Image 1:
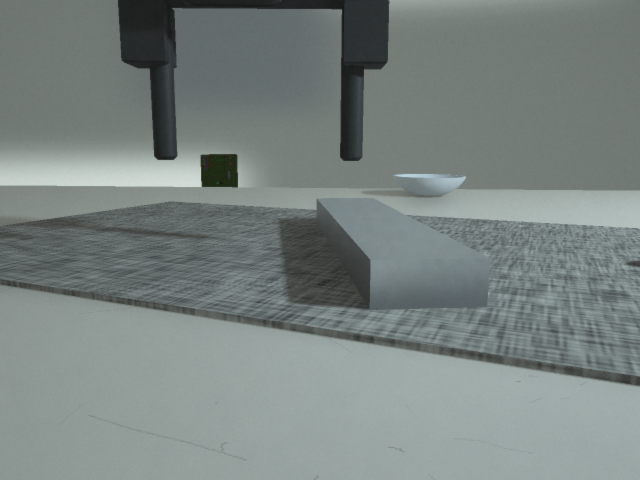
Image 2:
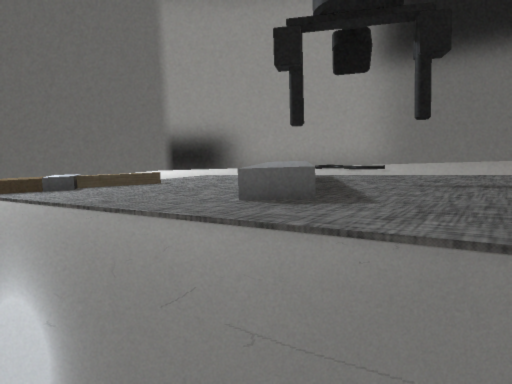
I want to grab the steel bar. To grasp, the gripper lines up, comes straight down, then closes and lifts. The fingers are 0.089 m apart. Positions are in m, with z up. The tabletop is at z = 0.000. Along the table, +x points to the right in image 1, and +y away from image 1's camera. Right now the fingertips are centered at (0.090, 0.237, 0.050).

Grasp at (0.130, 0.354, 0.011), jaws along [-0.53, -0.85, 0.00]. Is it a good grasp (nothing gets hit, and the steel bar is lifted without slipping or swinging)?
No.
